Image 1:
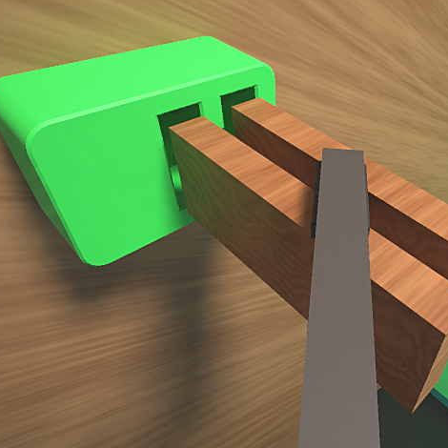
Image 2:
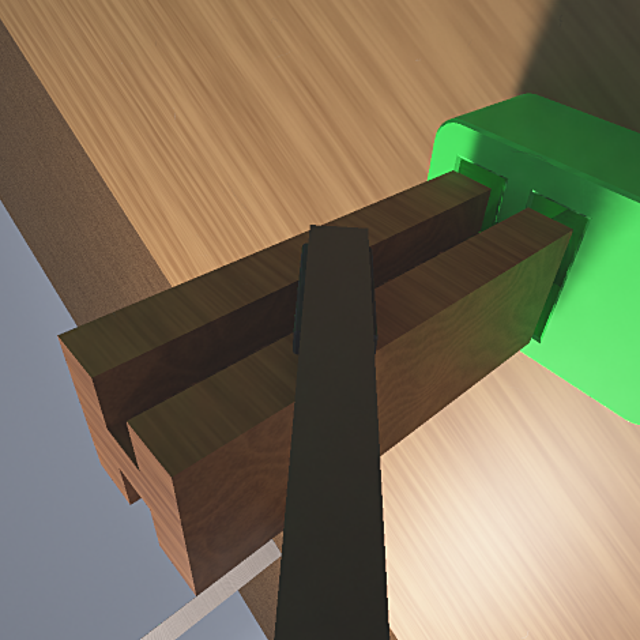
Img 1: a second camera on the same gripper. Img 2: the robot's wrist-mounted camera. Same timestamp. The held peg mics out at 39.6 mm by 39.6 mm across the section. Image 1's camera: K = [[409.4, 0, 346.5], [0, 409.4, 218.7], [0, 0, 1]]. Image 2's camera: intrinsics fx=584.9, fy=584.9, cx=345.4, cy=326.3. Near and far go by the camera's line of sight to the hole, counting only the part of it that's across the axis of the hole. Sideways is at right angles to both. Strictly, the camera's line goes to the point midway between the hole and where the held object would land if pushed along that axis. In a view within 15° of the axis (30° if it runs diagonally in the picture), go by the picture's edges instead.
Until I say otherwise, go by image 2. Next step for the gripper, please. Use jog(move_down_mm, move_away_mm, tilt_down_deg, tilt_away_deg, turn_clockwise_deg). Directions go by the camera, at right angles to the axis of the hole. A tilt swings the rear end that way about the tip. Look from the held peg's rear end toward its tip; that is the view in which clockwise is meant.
jog(-0.7, 0.9, 0, 0, 0)

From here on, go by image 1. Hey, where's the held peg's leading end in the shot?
[223, 155]

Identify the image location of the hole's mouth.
[218, 148]

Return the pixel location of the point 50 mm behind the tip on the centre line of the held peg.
[307, 216]

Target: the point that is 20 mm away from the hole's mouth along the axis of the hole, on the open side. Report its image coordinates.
[247, 169]

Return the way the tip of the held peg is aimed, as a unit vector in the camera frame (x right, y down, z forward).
[-0.73, -0.50, 0.47]

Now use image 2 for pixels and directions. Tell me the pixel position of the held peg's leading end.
[492, 257]

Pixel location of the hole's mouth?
[499, 250]

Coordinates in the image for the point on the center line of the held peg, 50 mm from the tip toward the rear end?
[372, 327]

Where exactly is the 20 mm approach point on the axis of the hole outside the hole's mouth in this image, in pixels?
[458, 274]

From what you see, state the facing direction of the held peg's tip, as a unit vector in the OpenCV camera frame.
[0.73, -0.41, 0.55]

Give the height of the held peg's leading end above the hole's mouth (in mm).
5.5 mm

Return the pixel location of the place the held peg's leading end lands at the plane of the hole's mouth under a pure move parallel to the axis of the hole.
[502, 251]

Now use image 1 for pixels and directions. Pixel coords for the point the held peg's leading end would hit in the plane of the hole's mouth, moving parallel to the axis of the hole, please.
[215, 150]

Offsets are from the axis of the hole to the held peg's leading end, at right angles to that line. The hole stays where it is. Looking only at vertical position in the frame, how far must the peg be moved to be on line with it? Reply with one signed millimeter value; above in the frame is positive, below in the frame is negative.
+1.1 mm

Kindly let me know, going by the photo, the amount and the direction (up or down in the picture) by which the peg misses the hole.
Down, 1.1 mm
